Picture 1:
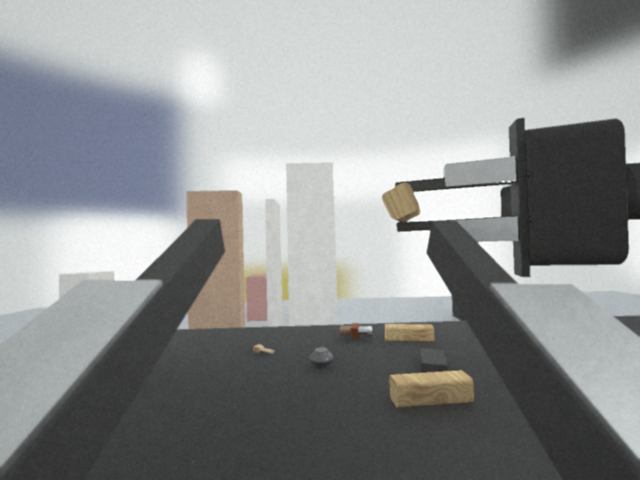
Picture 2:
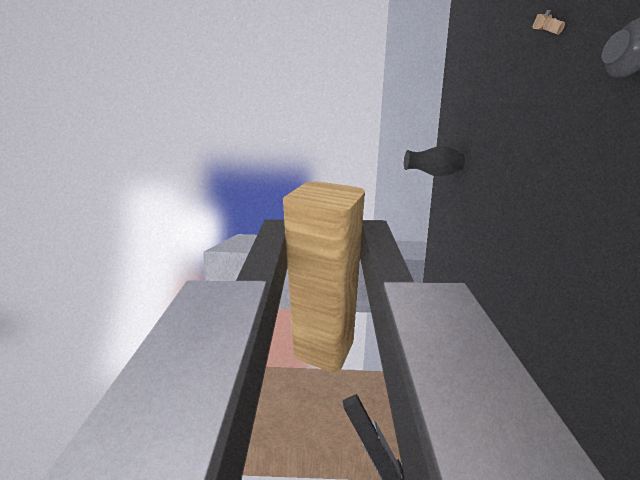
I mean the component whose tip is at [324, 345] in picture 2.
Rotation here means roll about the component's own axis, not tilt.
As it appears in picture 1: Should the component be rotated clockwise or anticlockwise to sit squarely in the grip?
clockwise

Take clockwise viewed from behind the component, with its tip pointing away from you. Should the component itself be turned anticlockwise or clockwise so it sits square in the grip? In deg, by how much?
anticlockwise, 23°

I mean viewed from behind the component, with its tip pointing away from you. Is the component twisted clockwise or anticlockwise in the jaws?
clockwise

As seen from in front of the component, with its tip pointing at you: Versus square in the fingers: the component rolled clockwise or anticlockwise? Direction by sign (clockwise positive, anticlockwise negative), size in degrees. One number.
-23
